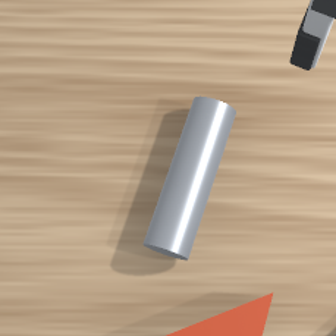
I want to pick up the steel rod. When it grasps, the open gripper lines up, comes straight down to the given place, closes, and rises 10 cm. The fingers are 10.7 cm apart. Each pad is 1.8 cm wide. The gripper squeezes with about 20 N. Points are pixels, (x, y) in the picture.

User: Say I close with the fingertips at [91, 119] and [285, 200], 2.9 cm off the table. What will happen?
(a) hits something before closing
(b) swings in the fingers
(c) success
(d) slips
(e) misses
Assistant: e
